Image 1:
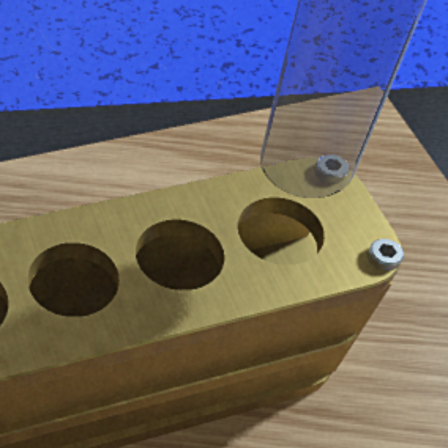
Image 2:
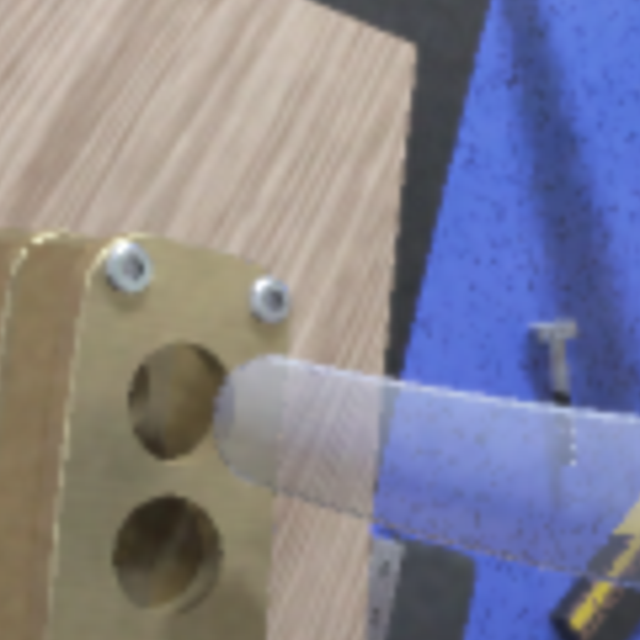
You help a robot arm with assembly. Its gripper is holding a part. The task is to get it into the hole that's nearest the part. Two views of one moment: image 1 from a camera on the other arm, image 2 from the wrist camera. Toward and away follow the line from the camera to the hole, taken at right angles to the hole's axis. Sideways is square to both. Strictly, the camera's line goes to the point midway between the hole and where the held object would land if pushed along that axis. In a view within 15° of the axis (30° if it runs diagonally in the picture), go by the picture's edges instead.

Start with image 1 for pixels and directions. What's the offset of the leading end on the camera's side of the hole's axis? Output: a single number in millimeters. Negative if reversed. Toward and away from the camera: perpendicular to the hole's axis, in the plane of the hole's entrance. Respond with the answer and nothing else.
0.0

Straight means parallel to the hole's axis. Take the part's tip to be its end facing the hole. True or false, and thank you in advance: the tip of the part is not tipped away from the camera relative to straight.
False

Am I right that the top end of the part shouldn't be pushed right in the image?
No

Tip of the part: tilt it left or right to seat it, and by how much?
Left by 2°
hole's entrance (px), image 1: (280, 230)
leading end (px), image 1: (306, 165)
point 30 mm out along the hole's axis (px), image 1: (328, 109)
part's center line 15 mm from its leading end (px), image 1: (328, 98)
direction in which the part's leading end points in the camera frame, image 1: [0.02, 0.45, 0.89]
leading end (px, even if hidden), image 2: (263, 419)
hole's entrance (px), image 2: (183, 404)
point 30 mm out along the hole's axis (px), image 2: (330, 430)
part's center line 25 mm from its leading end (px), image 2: (409, 457)
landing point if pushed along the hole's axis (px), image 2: (183, 404)
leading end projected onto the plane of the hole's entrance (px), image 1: (280, 230)
